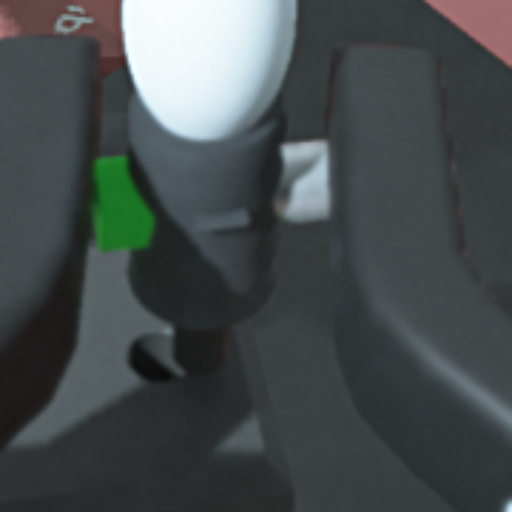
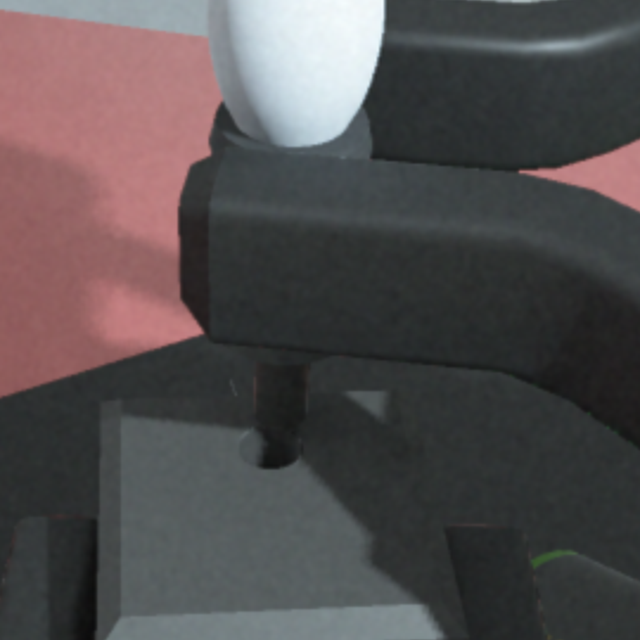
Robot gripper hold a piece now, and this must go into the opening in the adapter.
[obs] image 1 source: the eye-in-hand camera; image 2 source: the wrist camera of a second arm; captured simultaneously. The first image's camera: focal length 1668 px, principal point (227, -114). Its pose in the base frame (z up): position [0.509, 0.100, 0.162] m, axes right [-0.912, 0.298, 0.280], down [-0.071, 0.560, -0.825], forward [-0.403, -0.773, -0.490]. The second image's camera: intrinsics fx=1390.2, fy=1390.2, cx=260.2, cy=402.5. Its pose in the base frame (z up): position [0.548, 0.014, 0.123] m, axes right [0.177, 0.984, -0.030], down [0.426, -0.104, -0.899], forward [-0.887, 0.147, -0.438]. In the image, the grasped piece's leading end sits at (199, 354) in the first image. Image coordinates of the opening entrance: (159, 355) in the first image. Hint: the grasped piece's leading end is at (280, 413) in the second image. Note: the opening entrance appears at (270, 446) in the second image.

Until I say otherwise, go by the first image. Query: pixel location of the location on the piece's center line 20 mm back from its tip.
(206, 139)
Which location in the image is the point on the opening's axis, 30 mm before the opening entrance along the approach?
(161, 17)
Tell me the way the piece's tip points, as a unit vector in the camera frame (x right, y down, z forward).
[-0.03, 0.81, 0.58]
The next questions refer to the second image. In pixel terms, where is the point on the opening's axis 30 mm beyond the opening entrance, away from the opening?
(282, 43)
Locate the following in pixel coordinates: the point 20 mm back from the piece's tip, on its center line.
(289, 164)
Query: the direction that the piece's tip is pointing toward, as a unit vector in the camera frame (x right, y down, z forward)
[-0.02, 0.75, 0.66]
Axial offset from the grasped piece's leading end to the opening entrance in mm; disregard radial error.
0.7 mm
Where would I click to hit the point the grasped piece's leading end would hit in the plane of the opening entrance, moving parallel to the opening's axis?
(280, 420)
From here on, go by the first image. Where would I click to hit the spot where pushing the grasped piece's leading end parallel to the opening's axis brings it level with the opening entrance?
(199, 361)
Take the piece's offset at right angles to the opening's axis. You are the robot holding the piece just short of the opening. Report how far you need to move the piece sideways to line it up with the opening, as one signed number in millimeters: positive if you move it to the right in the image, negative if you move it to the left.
-2.8 mm
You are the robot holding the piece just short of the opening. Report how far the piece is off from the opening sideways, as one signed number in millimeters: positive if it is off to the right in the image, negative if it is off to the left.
+2.8 mm
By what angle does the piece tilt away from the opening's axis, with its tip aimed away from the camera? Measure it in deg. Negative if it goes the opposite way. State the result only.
0
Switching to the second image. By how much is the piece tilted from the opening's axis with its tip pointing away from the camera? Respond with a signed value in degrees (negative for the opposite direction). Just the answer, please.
0
